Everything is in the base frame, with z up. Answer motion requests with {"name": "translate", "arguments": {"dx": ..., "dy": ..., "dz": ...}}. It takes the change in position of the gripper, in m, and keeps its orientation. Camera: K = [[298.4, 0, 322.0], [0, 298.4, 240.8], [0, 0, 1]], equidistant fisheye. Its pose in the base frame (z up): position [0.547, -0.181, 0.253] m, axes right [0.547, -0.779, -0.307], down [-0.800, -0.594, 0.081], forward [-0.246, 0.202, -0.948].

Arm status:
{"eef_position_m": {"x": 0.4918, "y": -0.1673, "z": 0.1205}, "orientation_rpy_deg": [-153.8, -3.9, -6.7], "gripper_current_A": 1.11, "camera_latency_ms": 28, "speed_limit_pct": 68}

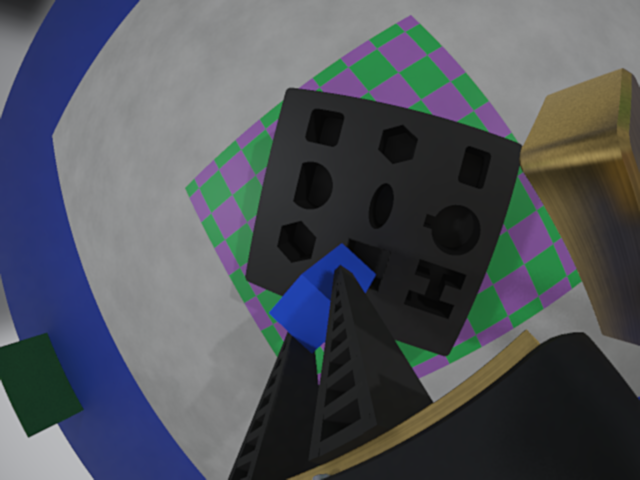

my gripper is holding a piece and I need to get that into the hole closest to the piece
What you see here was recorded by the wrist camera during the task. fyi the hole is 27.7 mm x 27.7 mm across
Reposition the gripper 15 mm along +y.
{"name": "translate", "arguments": {"dx": 0.0000, "dy": 0.0150, "dz": 0.0000}}

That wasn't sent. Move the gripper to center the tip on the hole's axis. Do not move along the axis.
{"name": "translate", "arguments": {"dx": 0.0035, "dy": -0.0054, "dz": 0.0001}}

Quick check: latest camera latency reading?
28 ms
